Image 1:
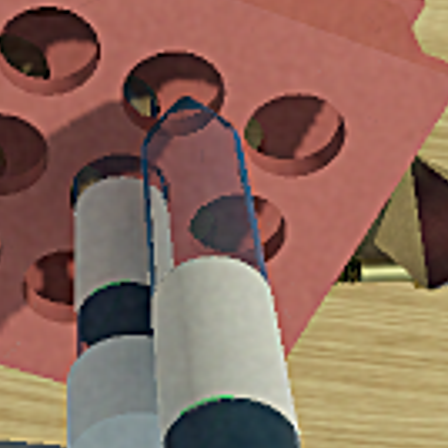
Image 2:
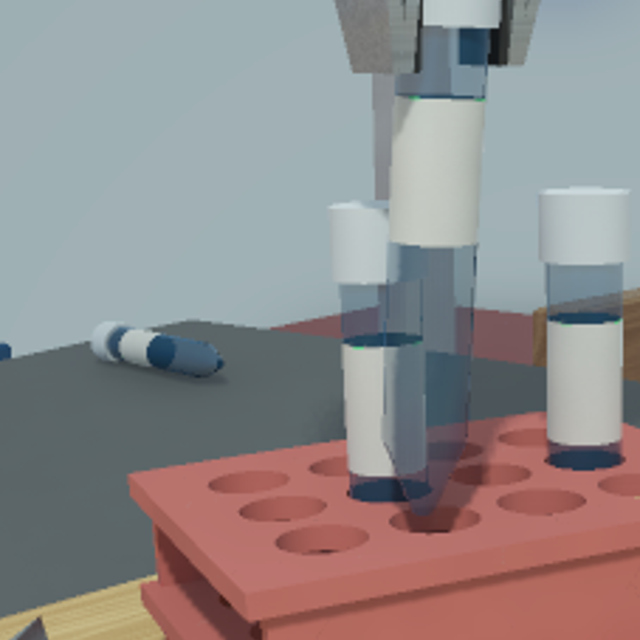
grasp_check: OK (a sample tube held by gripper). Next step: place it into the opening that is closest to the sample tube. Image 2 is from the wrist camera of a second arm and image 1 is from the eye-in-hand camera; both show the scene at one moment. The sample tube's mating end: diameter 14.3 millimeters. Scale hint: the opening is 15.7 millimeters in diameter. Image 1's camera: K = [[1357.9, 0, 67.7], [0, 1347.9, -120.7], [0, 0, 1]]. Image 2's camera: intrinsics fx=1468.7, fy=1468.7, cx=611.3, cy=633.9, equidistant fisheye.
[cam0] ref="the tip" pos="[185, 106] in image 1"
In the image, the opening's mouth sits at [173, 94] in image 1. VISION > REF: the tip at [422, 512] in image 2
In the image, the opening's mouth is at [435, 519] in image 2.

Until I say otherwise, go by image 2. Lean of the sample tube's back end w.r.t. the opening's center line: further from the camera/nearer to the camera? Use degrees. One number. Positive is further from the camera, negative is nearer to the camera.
-2
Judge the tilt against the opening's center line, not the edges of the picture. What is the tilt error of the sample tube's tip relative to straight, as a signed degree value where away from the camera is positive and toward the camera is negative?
+2°
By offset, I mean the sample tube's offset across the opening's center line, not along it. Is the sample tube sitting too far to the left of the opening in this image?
Yes
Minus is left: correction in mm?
2.1 mm
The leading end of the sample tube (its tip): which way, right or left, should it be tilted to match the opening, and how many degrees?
Right, 4°
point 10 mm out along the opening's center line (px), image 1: [178, 134]
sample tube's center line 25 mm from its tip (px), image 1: [198, 202]
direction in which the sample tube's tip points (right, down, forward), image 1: [0.01, -0.36, 0.93]
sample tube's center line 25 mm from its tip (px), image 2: [427, 368]
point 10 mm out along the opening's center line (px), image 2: [432, 462]
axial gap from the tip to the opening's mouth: 1.6 mm
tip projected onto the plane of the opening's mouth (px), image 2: [423, 520]
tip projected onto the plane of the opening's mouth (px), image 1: [184, 100]
